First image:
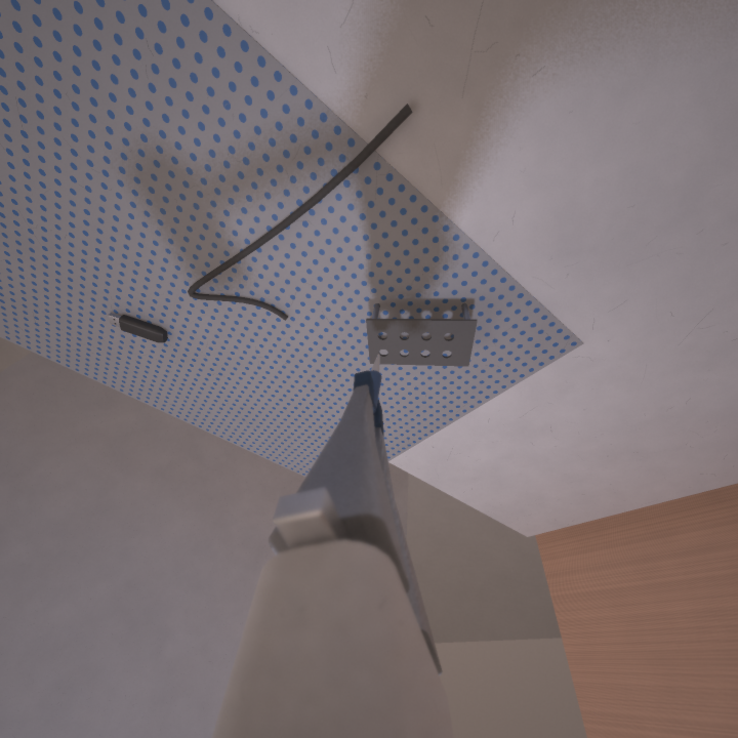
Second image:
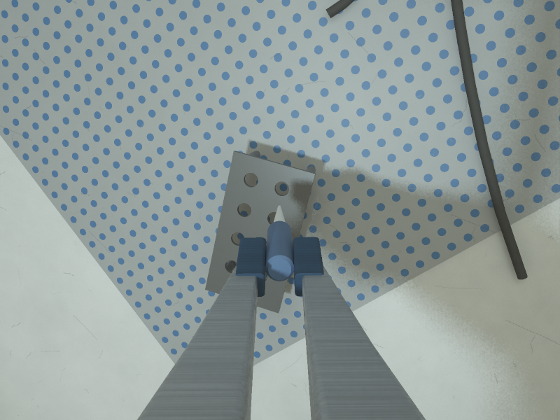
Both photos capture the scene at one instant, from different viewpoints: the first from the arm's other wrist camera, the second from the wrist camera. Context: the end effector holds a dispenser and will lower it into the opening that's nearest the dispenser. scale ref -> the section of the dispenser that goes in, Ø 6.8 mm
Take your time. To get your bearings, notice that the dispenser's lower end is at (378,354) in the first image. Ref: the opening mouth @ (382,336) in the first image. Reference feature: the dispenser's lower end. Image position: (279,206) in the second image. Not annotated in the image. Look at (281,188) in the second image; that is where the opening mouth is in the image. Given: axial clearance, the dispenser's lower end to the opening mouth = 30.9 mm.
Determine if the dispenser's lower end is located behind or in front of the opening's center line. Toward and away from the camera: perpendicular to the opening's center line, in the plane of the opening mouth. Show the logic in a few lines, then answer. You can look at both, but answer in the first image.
The first image: tip at (378,354), opening at (382,336)
The second image: tip at (279,206), opening at (281,188)
Let g be the gap along the axis, d the offset away from the first image's camera, and s the offset to the right in the first image
s ≈ -0.8 mm
In the first image it looks 13.7 mm out along the axis: 0.59 g + 0.81 d = 13.7
In the second image it looks 4.9 mm across the axis (right is positive): -0.94 d + 0.33 s = 4.9
Solving: g = 30.8 mm, d = -5.5 mm
=> in front

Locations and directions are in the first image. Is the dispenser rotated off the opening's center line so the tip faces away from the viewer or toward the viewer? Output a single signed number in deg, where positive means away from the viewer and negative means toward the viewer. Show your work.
If it were straight, the dispenser would be seen about 39° from end-on
It's seen about 26° from end-on
Its rear end leans 39 - 26 = 13° toward the viewer, so its tip points away from the viewer
=> 13

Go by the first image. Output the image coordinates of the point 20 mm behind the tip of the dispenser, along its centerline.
(375,367)

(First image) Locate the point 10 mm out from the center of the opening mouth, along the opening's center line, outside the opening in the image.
(381,343)

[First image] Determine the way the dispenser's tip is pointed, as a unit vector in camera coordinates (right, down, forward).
[0.12, -0.48, 0.87]

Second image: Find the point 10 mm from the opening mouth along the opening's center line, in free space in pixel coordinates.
(277,193)

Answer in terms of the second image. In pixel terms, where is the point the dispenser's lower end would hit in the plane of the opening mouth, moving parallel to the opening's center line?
(291,191)

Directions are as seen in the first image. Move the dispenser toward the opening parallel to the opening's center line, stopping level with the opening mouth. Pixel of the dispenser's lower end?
(382,330)

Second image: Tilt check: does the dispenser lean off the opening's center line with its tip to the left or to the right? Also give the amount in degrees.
left, 12°

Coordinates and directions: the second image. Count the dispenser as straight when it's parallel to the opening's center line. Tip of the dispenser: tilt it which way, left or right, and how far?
12° to the right
